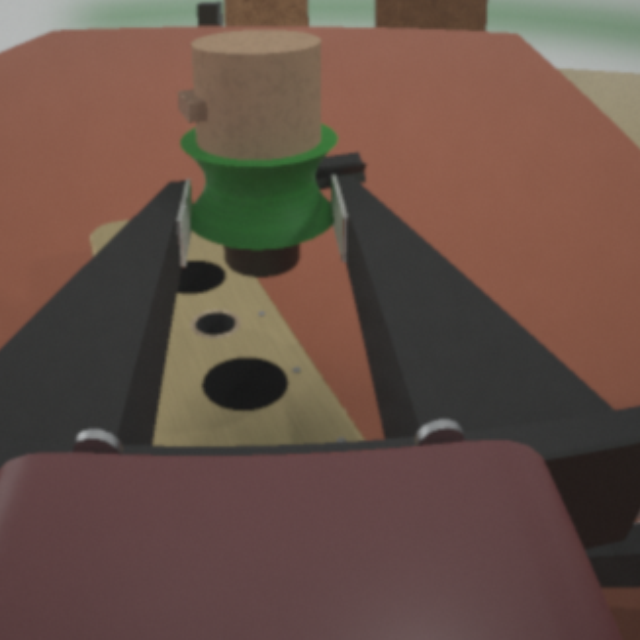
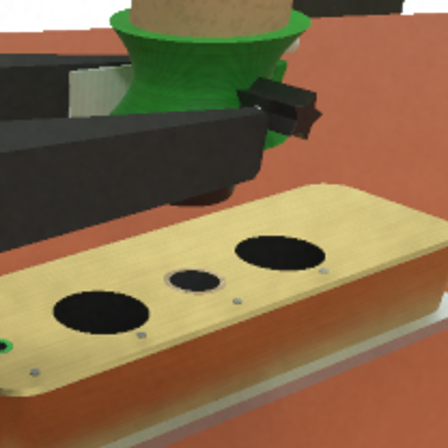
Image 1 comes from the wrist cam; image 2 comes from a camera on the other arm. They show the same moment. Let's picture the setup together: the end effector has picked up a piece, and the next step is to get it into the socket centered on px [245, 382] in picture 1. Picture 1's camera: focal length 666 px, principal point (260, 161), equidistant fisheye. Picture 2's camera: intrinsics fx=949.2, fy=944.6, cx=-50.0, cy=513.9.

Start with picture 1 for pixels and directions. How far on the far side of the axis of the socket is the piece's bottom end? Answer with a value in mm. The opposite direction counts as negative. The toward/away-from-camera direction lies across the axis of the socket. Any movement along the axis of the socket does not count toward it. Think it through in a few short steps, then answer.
Picture 1: bottom at (262, 259), socket at (245, 382)
Picture 2: bottom at (186, 190), socket at (100, 311)
Let g be the gap along the axis, d the offset away from picture 1's camera, and s the offset to the right in picture 1
s ≈ 5.2 mm
In picture 1 it looks 28.7 mm out along the axis: 0.77 g + 0.64 d - 0.01 s = 28.7
In picture 2 it looks 14.6 mm across the axis (right is positive): 0.92 d + 0.4 s = 14.6
Solving: g = 26.0 mm, d = 13.6 mm
So: 13.6
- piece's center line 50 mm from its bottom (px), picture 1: (256, 47)
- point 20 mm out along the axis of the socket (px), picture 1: (241, 313)
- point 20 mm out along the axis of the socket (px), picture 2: (107, 220)
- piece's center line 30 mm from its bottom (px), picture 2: (207, 20)
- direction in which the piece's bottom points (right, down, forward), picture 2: [0.03, 0.78, 0.62]
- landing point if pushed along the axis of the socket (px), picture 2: (171, 313)
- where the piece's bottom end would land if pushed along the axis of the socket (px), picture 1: (265, 347)
